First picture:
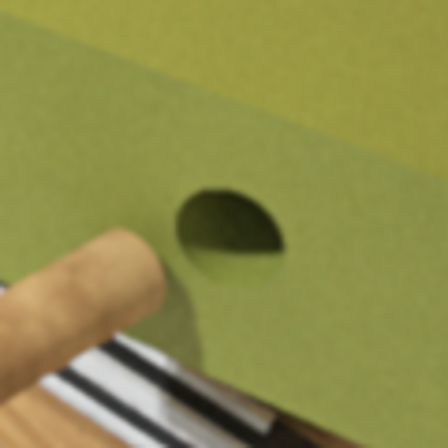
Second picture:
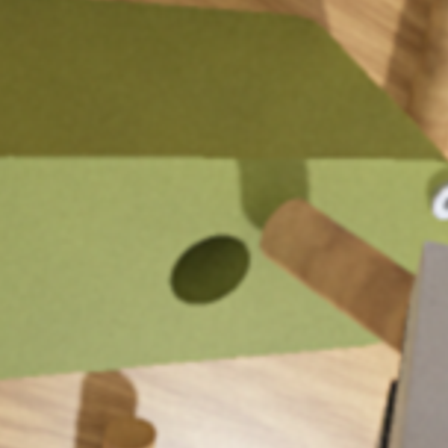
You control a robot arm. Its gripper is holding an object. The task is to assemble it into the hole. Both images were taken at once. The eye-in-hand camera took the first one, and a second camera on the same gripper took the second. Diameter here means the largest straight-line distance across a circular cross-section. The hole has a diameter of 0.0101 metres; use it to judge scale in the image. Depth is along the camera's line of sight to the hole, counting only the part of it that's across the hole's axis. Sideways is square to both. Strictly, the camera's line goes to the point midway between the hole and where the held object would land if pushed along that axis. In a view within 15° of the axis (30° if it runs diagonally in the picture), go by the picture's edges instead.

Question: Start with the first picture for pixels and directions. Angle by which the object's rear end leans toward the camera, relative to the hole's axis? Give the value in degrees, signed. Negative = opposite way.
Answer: -9
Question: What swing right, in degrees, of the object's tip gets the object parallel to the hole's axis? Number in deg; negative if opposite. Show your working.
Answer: Tip at (131, 270)
10 mm back along its center line: (52, 318)
If it were straight, that would be at (82, 330)
The difference has a component of 32.0 px left
At about 11.77 px/mm, that's 32.0 / 11.77 = 2.7 mm
Its rear end leans asin(2.7 / 10) = 16° that way, so its tip points right
Final answer: -16
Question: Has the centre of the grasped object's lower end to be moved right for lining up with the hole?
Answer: Yes
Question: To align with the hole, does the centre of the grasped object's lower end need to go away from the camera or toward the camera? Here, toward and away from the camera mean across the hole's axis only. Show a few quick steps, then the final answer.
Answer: The first picture: tip at (131, 270), hole at (229, 238)
The second picture: tip at (286, 229), hole at (210, 270)
Let g be the gap along the axis, d the offset away from the first picture's camera, and s the offset to the right in the first picture
s ≈ -4.9 mm
In the first picture it looks 7.5 mm out along the axis: 0.63 g + 0.78 d + 0.02 s = 7.5
In the second picture it looks 0.7 mm out along the axis: 0.67 g - 0.38 d - 0.63 s = 0.7
Solving: g = 1.3 mm, d = 8.7 mm
Final answer: Toward
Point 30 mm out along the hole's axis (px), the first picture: (75, 441)
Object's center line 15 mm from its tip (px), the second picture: (373, 290)
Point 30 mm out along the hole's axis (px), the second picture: (314, 436)
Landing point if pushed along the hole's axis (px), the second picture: (281, 222)
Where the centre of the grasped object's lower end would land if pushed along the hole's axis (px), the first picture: (138, 262)
